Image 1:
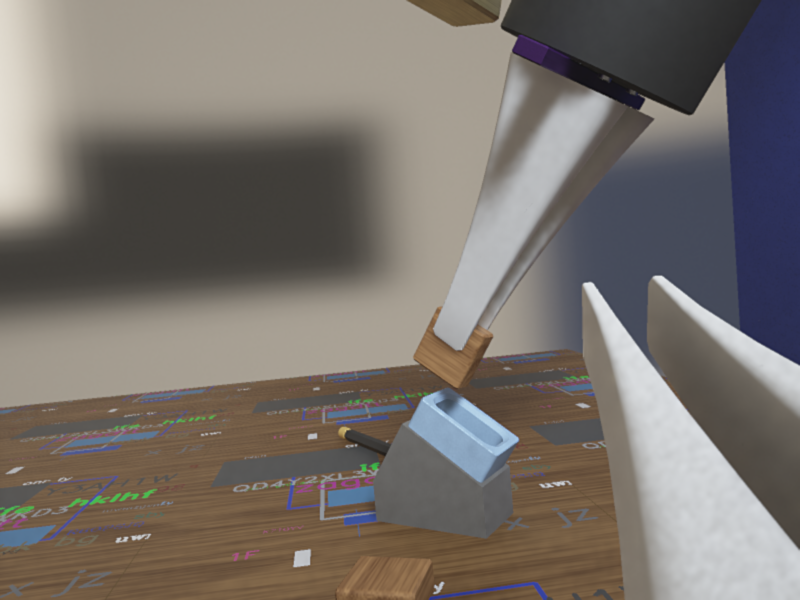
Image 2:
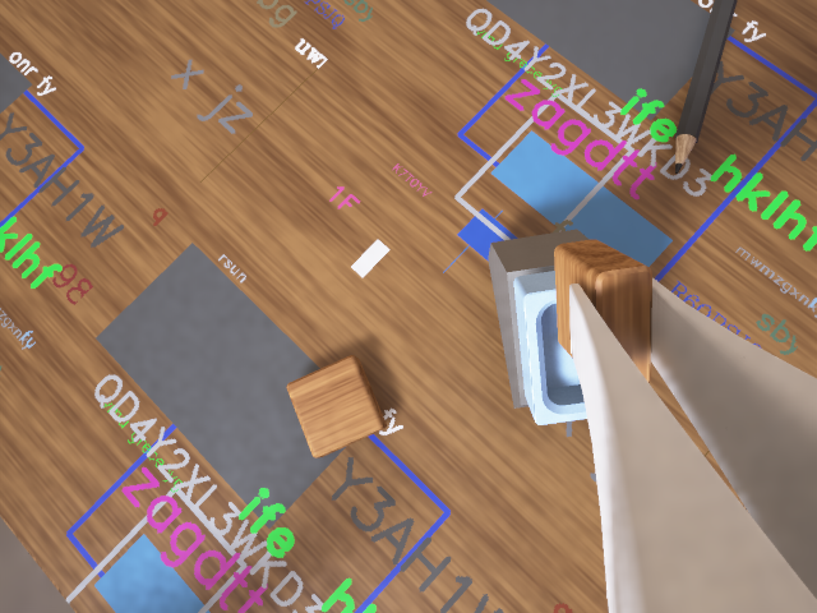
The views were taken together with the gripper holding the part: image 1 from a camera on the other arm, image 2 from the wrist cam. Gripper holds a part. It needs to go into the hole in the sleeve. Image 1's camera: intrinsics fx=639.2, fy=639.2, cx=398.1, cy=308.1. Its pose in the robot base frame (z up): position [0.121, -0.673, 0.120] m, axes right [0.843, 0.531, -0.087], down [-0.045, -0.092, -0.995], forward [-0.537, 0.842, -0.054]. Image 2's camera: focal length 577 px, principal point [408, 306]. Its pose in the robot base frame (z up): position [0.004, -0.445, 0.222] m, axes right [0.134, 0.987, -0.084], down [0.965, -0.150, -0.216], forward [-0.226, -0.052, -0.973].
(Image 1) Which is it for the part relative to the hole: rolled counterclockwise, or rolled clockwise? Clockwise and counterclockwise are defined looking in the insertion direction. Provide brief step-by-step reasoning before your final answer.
Across its leading end, its midline runs from [418, 358] to [460, 388]
Matched to the hole, that would run from [417, 358] to [461, 387]
So it's rolled about 2° clockwise
=> clockwise
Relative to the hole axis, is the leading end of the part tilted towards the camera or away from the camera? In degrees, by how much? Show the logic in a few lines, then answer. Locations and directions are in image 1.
If it were straight, the part would be seen about 66° from end-on
It's seen about 71° from end-on
Its tail end leans 71 - 66 = 5° away from the camera, so its leading end points towards the camera
=> 5° towards
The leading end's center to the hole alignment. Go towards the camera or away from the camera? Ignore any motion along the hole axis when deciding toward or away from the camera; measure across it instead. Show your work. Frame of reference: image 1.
Image 1: leading end at [439, 373], hole at [471, 418]
Image 2: leading end at [577, 293], hole at [576, 356]
Let g be the gap along the axis, d the offset away from image 1's camera, and s the offset to the right in image 1
s ≈ -23.3 mm
In image 1 it looks 11.3 mm out along the axis: 0.9 g + 0.44 d + 0.02 s = 11.3
In image 2 it looks 9.0 mm across the axis (right is positive): 0.99 d - 0.12 s = 9.0
Solving: g = 10.0 mm, d = 6.3 mm
=> towards
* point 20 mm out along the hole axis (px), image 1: [490, 384]
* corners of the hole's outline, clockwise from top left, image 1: [433, 401], [451, 393], [508, 435], [492, 446]
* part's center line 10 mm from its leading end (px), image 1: [448, 355]
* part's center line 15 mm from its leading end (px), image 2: [600, 311]
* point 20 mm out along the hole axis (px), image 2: [598, 390]
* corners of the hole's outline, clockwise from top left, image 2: [541, 307], [605, 298], [610, 402], [549, 411]
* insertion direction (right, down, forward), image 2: [-0.01, -0.36, 0.93]
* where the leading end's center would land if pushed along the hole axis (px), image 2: [567, 280]
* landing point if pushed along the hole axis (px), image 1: [430, 390]
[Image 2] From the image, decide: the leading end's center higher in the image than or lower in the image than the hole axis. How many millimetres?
23.6 mm higher
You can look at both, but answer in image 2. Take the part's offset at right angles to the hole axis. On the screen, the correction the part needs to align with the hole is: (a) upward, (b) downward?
(b) downward
